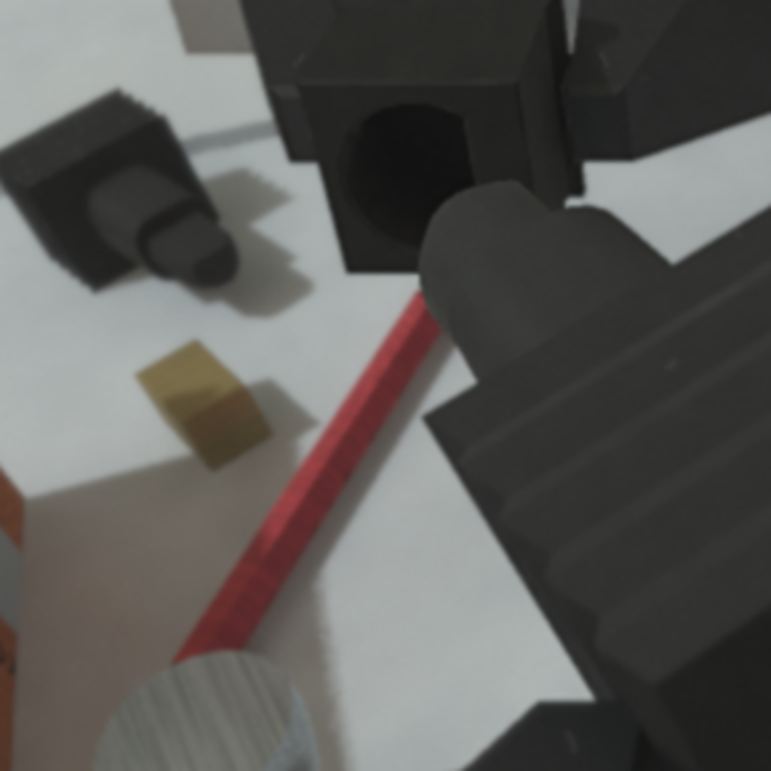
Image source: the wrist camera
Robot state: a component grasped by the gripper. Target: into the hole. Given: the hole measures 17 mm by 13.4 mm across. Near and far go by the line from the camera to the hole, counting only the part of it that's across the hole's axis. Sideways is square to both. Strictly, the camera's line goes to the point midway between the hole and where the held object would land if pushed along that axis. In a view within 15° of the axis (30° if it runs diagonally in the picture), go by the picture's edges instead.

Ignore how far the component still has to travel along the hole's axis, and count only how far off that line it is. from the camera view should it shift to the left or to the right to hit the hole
to the left

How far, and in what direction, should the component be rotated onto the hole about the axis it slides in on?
15 degrees clockwise

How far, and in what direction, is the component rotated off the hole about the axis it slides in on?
15 degrees counterclockwise

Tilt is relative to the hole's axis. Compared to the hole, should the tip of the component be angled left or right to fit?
Right.

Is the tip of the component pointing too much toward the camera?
No
